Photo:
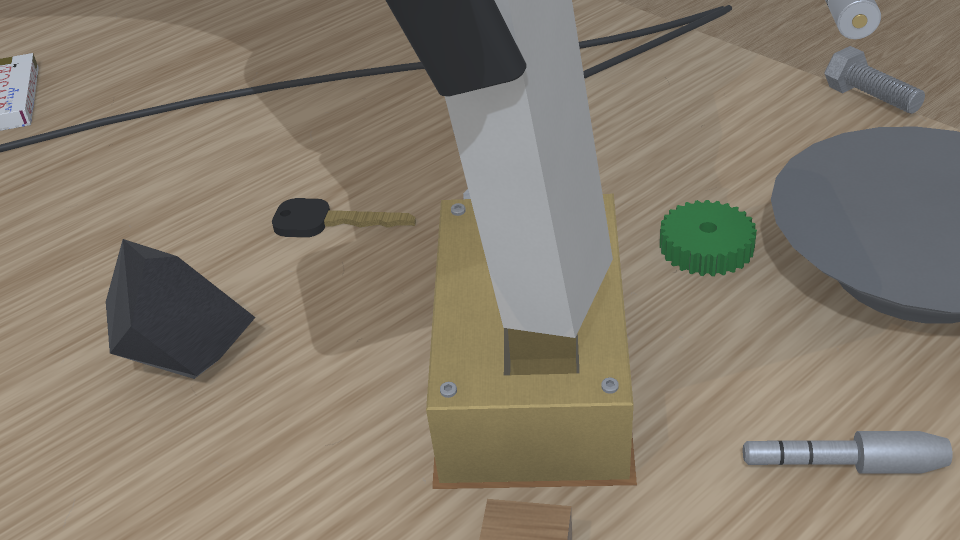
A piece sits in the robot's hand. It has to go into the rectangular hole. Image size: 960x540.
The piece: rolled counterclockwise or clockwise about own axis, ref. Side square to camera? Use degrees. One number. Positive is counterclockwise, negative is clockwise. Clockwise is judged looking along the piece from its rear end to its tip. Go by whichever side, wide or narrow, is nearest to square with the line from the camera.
-27.4
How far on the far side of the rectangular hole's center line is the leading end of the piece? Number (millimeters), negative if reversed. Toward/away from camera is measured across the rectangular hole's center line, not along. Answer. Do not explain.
-5
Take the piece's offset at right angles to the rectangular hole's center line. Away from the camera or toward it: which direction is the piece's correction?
Away from the camera.
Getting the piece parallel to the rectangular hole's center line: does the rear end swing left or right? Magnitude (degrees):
Right, 7.5°
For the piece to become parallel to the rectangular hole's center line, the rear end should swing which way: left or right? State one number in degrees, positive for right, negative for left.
+7.5
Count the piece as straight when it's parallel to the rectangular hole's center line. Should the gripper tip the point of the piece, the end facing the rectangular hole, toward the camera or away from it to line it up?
Away from it
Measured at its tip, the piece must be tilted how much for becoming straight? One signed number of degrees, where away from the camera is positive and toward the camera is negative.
+6.9°
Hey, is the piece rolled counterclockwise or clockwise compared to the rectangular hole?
Clockwise
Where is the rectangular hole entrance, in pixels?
[540, 329]
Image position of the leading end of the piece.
[559, 292]
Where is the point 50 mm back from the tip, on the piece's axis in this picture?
[524, 122]
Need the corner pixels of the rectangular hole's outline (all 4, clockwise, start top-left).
[504, 289], [575, 286], [579, 373], [503, 375]
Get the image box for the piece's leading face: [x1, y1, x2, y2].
[503, 251, 612, 338]
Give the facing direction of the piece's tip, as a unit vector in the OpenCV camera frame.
[0.20, 0.76, 0.62]
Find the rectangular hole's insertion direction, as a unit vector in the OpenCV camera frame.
[0.07, 0.69, 0.72]
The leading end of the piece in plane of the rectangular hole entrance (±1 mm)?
No
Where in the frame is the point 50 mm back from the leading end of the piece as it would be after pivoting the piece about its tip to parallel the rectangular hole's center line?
[555, 135]
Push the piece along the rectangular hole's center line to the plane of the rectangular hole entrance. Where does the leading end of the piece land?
[560, 343]
